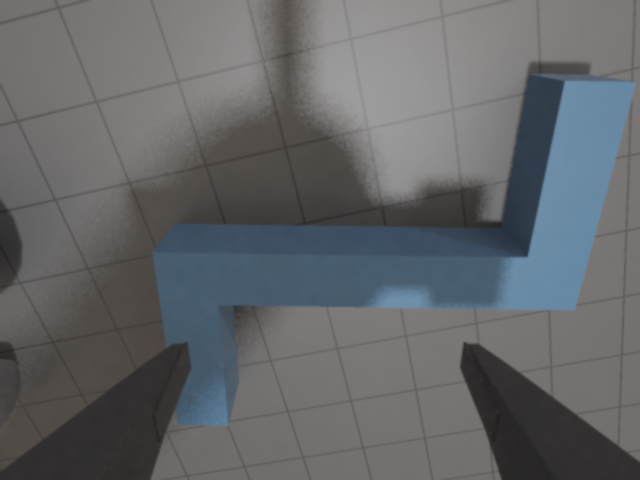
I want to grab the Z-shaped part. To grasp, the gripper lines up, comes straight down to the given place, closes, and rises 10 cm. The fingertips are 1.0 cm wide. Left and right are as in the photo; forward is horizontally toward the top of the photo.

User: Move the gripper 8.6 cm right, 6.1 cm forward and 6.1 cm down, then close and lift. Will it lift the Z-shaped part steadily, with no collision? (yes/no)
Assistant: yes

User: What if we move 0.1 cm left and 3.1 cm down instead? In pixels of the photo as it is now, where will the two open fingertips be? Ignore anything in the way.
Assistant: (207, 303) and (436, 303)

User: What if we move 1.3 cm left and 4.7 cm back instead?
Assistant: (168, 462) and (408, 462)

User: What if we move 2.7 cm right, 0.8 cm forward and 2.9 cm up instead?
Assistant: (262, 401) and (604, 402)

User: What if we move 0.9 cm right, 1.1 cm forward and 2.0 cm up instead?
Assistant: (198, 368) and (519, 368)

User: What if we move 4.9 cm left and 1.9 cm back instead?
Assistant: (50, 401) and (306, 401)

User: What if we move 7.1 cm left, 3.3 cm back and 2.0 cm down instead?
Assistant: (30, 390) and (252, 390)

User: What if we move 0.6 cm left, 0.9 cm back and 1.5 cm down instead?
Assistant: (187, 349) and (430, 349)

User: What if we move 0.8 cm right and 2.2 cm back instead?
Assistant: (221, 409) and (477, 409)
